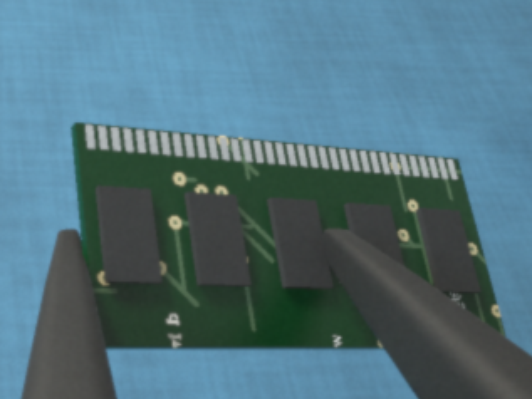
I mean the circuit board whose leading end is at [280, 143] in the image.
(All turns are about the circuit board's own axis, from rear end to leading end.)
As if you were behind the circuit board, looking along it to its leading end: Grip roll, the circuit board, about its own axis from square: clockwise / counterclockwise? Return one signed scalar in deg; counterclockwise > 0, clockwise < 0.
-18
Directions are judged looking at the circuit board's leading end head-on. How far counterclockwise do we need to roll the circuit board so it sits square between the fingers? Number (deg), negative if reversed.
-18
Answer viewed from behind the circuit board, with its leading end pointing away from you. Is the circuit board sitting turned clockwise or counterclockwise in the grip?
clockwise
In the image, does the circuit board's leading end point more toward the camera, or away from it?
away
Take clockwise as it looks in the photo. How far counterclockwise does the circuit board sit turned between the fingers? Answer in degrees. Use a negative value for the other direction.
-18
